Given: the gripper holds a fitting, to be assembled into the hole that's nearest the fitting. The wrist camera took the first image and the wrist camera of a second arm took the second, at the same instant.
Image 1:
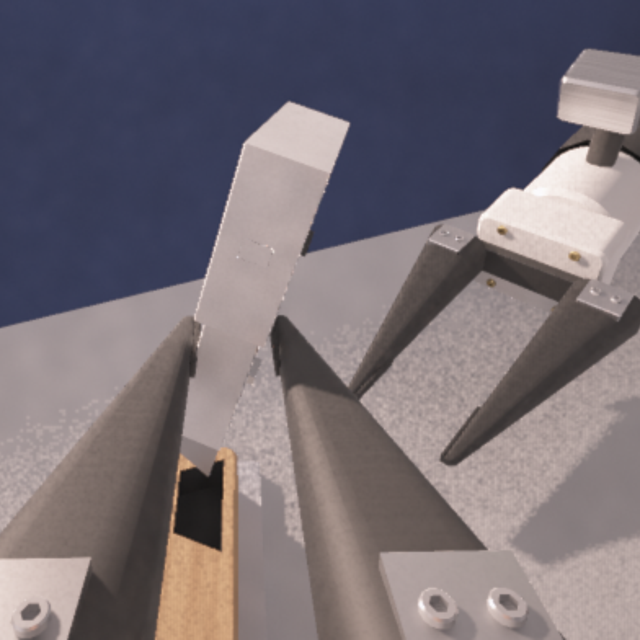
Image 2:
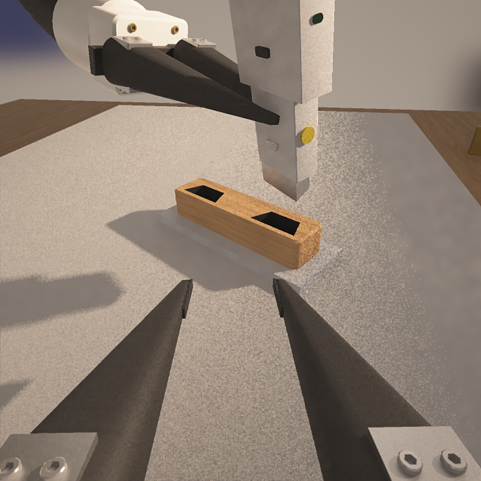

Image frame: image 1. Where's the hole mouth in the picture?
(199, 500)
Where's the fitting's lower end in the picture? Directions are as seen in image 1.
(203, 431)
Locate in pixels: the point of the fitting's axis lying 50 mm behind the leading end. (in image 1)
(243, 314)
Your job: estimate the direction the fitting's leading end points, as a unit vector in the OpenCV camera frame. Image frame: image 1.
[-0.27, 0.84, 0.47]
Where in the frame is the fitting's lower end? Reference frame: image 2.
(288, 186)
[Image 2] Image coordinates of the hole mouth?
(278, 221)
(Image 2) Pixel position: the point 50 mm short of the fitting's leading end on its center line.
(283, 107)
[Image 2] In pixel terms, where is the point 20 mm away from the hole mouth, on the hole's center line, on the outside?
(279, 194)
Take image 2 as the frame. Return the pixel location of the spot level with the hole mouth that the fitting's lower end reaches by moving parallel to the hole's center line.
(285, 224)
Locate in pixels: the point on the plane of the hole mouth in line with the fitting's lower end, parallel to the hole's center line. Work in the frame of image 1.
(200, 485)
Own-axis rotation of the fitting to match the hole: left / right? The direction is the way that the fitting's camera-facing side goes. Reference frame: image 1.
Right
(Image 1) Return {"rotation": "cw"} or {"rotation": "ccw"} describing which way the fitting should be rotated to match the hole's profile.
{"rotation": "ccw"}
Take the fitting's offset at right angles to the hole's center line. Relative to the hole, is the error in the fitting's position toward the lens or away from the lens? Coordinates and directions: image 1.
Away from the lens
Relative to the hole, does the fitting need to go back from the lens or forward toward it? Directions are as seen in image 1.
Forward toward the lens, 6.2 mm.
